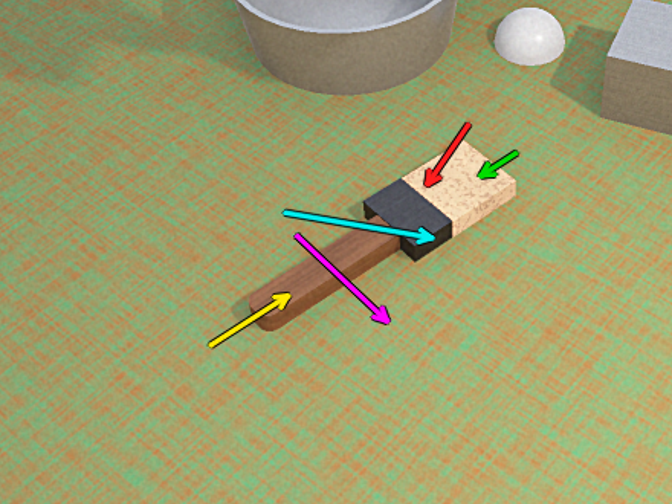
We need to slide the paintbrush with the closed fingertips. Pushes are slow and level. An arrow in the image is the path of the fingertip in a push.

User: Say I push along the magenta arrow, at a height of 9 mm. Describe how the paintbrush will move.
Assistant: It slides, and turns counterclockwise by about 40° (seen from above).
